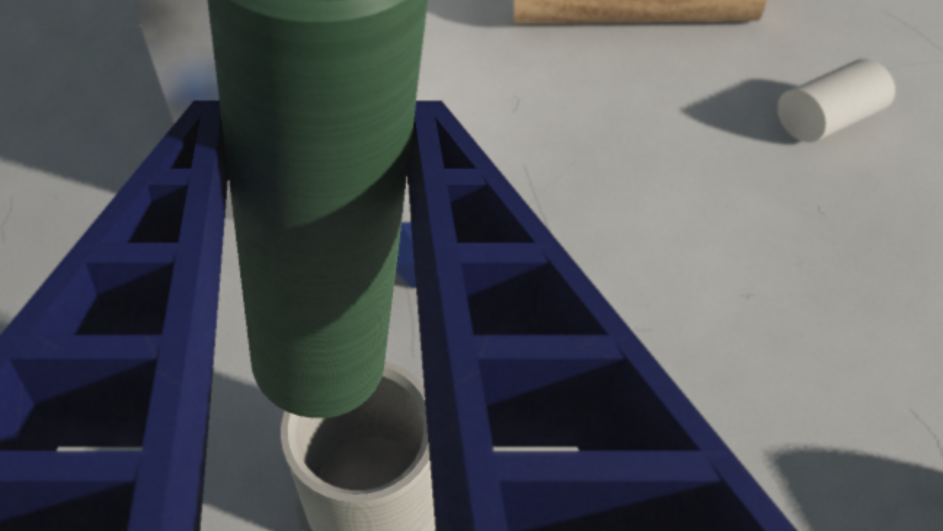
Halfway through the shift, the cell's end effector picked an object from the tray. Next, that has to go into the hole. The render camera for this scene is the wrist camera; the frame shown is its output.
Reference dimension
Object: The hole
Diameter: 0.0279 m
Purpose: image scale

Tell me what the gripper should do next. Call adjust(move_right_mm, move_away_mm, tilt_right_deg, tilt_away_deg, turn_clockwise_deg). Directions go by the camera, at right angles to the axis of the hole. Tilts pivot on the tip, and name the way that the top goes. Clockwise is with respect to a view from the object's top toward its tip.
adjust(5.1, -1.2, -7, 6, 0)
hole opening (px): (358, 424)
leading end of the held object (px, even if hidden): (317, 359)
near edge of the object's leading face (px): (328, 413)
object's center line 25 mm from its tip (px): (317, 286)
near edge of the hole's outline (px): (373, 485)
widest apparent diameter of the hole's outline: 129 px
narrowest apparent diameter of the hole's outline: 116 px
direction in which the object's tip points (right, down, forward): [0.00, 0.67, 0.74]
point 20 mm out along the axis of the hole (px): (347, 373)
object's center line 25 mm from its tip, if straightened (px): (297, 278)
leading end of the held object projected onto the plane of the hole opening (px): (334, 425)
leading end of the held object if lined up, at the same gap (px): (344, 358)
